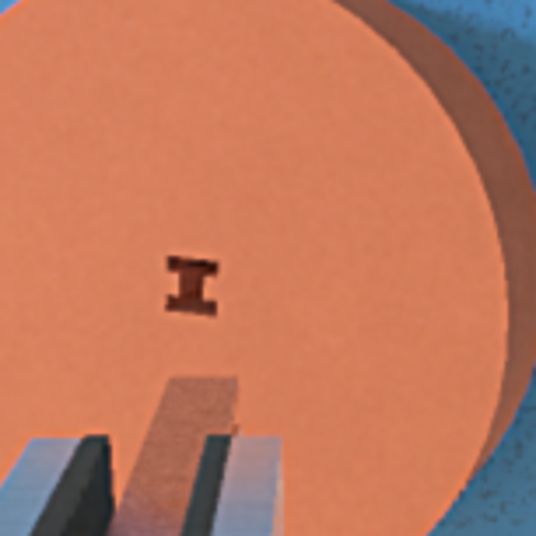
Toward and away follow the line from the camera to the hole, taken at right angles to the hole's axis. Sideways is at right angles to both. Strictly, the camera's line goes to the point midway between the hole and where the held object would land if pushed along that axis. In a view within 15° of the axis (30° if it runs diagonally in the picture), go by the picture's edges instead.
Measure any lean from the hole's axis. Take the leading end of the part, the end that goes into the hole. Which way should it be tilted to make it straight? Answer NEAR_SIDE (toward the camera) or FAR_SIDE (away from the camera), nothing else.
NEAR_SIDE
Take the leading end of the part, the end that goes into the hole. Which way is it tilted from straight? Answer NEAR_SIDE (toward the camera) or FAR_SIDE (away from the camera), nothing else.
FAR_SIDE
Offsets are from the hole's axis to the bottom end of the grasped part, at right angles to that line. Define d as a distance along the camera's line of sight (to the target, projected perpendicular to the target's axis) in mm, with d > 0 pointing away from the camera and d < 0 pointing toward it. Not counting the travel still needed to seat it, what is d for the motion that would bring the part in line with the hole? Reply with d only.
15.3
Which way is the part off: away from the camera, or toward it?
toward
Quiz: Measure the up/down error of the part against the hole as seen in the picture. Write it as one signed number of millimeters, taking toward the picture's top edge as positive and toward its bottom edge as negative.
-15.1 mm
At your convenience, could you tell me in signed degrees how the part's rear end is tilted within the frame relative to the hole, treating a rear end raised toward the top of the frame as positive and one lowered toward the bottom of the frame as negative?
-10°
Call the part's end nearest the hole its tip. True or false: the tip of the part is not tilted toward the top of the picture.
False
